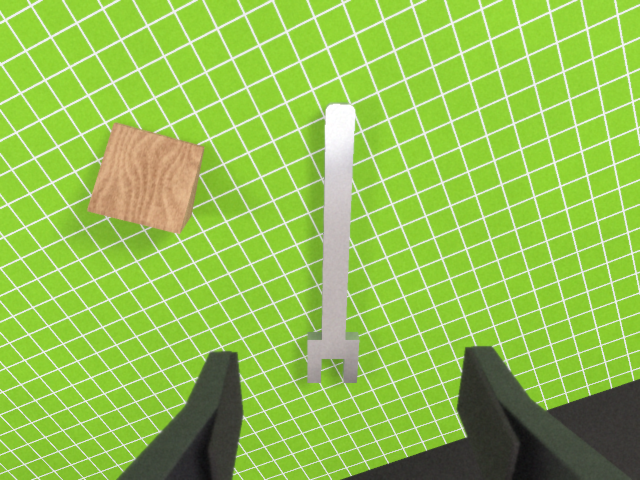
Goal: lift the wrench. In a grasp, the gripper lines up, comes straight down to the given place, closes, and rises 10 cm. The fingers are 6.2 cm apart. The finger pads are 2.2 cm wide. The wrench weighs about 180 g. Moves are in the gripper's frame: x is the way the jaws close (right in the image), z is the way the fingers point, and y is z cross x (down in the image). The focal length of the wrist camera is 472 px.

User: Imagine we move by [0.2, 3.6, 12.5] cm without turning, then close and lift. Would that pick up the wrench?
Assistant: No.

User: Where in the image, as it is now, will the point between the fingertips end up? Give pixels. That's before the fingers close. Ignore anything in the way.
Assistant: [336, 279]

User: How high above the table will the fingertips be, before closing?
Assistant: 1.2 cm

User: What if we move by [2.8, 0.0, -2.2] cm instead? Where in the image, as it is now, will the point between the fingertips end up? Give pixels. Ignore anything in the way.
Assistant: [473, 440]

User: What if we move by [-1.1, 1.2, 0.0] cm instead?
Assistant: [312, 414]
